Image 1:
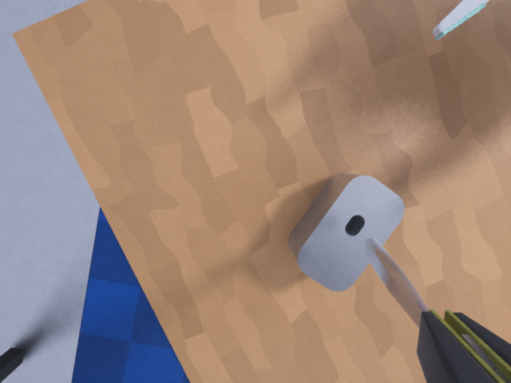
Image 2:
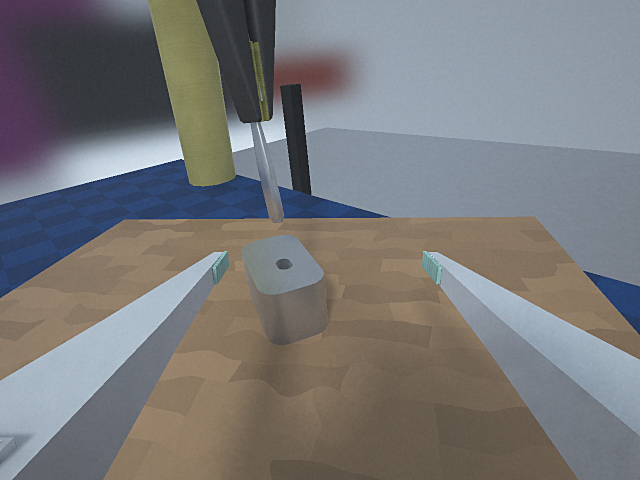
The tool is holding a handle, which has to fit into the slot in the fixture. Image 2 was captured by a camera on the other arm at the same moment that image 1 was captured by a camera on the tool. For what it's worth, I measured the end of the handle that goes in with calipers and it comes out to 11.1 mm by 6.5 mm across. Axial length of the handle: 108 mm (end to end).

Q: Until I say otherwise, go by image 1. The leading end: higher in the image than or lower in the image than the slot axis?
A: Lower
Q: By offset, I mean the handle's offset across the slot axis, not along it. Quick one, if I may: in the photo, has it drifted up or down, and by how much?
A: Down, 3.3 mm
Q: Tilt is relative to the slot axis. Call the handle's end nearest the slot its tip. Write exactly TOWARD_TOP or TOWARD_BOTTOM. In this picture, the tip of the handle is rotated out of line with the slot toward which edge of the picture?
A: TOWARD_TOP
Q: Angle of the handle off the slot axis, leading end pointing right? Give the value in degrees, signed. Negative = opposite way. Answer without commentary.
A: 5
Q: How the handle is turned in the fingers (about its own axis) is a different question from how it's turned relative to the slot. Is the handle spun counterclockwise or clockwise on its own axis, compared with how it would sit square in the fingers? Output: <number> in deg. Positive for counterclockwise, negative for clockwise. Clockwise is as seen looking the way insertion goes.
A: -5
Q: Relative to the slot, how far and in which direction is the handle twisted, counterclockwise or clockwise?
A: It's twisted 30° counterclockwise.
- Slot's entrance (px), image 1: [355, 225]
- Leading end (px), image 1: [368, 244]
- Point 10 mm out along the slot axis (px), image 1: [361, 229]
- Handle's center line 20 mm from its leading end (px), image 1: [383, 264]
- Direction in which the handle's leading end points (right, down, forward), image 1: [0.04, -0.29, 0.96]
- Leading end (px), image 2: [278, 222]
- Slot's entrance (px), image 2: [284, 263]
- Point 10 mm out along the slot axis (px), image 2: [281, 250]
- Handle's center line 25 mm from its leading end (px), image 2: [269, 183]
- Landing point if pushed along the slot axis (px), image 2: [283, 260]
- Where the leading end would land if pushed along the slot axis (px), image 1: [348, 230]
